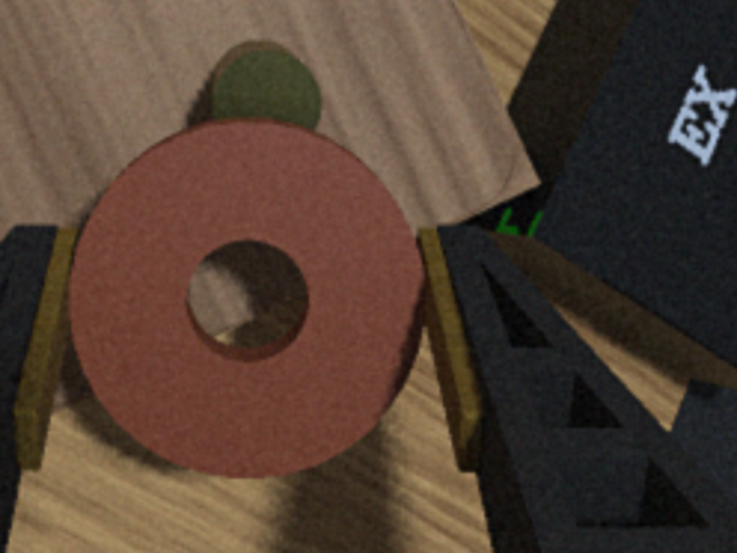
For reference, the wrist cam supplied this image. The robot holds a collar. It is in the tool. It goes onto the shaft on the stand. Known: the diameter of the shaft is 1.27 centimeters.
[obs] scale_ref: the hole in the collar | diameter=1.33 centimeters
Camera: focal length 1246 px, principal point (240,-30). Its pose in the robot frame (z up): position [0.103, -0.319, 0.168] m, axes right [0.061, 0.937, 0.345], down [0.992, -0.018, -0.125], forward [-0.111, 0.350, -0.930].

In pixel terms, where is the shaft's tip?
(266,105)

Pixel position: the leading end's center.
(247,288)

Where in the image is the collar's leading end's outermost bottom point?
(247,460)

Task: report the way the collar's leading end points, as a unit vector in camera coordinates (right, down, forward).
[0.00, -0.01, 1.00]

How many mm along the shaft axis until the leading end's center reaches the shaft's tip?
Unclear from nearly end-on: probably 0 to 12 mm. A look from the side would settle it.

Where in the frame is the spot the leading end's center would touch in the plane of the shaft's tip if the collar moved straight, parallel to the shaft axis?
(245,278)

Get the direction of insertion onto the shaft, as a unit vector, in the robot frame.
[-0.13, 0.31, -0.94]

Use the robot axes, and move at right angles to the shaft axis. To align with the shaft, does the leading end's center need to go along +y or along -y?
+y

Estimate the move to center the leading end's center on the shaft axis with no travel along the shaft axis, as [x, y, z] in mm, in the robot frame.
[-19.7, 2.6, 3.6]

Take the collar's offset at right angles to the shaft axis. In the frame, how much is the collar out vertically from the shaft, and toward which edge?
20.0 mm, toward the bottom edge

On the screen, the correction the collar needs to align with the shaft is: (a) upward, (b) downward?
(a) upward

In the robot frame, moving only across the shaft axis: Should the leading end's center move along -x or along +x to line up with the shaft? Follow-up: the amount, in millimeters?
19.7 mm -x
